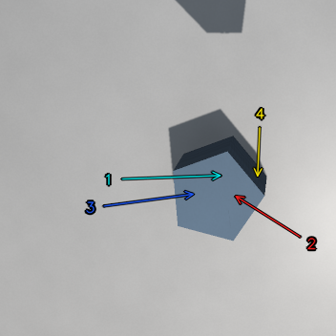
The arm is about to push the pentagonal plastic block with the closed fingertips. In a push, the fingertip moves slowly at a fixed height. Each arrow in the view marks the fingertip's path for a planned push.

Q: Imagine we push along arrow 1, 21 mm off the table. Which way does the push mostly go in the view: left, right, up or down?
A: right

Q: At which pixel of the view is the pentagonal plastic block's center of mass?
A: (218, 187)

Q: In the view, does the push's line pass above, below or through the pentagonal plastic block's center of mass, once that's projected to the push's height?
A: Above it

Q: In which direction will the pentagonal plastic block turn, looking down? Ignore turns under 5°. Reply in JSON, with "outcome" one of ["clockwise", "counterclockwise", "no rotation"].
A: {"outcome": "clockwise"}
